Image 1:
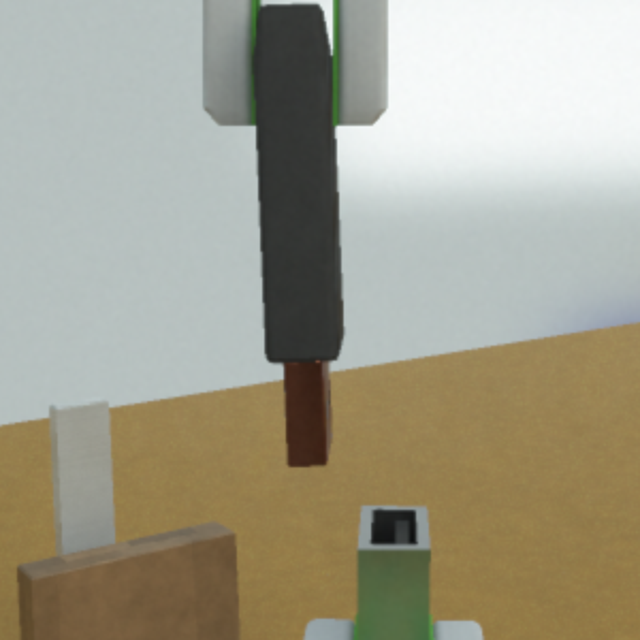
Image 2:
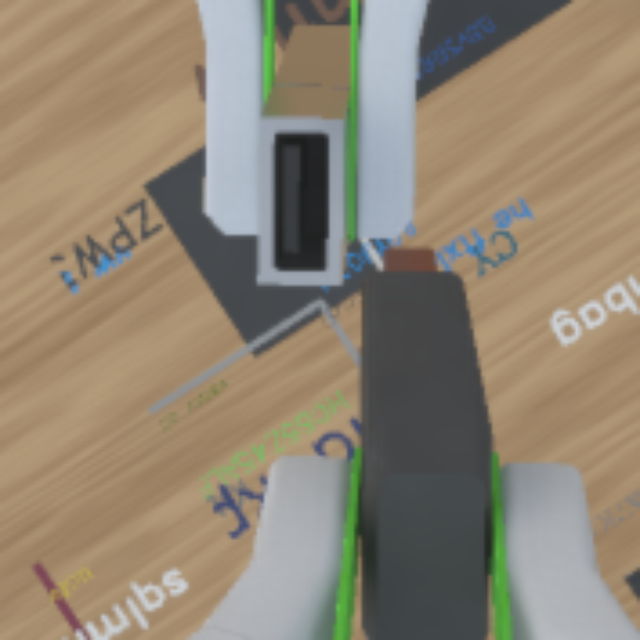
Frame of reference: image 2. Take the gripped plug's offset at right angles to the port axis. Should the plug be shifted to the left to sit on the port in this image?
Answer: Yes

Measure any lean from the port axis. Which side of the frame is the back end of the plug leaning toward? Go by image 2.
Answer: Right

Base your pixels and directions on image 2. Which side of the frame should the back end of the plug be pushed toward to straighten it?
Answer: Left

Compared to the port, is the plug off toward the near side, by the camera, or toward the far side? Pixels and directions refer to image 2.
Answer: Toward the far side, 6.9 mm.

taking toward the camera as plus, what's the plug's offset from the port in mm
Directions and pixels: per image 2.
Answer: -6.9 mm
